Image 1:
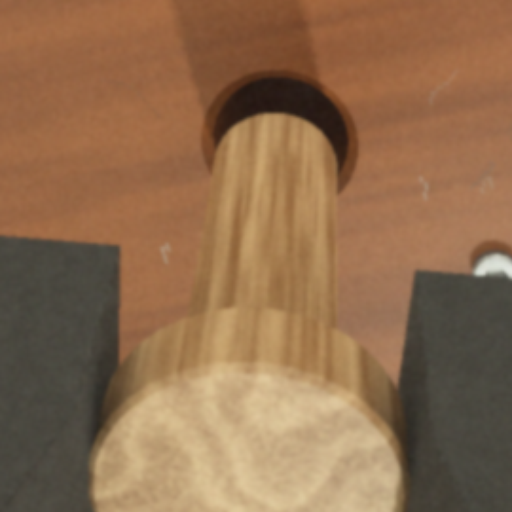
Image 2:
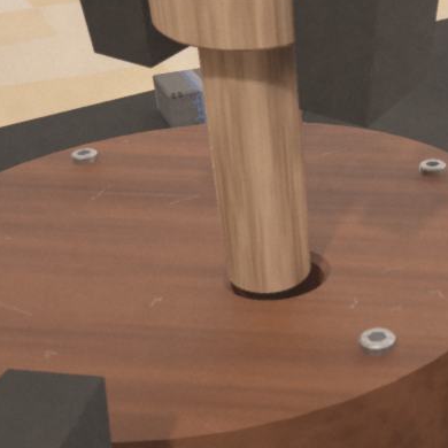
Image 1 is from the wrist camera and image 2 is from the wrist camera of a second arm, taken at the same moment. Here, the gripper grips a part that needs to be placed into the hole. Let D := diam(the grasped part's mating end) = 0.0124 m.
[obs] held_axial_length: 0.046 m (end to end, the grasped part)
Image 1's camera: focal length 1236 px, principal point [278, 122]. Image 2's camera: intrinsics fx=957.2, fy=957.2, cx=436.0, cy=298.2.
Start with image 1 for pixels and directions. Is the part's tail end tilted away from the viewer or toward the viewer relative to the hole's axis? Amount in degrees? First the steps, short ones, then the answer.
Tip at [275, 167]
30 mm back along its center line: [260, 353]
If it were straight, that would be at [223, 320]
The difference has a component of 21.6 px away from the viewer
At about 10.72 px/mm, that's 21.6 / 10.72 = 2.0 mm
Its tail end leans asin(2.0 / 30) = 4° that way, so its tip points toward the viewer
Answer: away, 4 deg
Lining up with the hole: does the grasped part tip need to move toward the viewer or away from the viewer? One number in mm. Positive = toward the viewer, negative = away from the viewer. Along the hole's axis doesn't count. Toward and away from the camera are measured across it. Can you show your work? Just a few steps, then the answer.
Image 1: tip at [275, 167], hole at [279, 144]
Image 2: tip at [268, 267], hole at [276, 272]
Let g be the gap along the axis, d the offset away from image 1's camera, and s the offset to the right in image 1
s ≈ 0.4 mm
In image 1 it looks 2.3 mm out along the axis: 0.41 g + 0.91 d = 2.3
In image 2 it looks 1.0 mm out along the axis: 0.88 g - 0.31 d - 0.37 s = 1.0
Solving: g = 1.9 mm, d = 1.7 mm
Answer: 1.7
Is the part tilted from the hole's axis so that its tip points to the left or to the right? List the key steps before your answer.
Tip at [275, 167]
30 mm back along its center line: [260, 353]
If it were straight, that would be at [223, 320]
The difference has a component of 45.4 px to the right
At about 12.58 px/mm, that's 45.4 / 12.58 = 3.6 mm
Its tail end leans asin(3.6 / 30) = 7° that way, so its tip points to the left
Answer: left
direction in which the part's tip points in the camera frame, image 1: [0.04, -0.46, 0.89]
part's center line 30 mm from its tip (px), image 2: [251, 80]
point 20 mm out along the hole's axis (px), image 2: [262, 148]
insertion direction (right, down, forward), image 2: [0.02, 0.86, 0.51]
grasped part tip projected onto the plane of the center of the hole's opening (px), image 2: [270, 278]
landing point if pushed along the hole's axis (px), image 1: [277, 160]
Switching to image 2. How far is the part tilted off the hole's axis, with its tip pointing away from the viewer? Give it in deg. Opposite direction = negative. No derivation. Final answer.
8
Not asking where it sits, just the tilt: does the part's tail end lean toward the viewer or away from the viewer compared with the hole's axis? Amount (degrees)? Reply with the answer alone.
toward, 8 deg
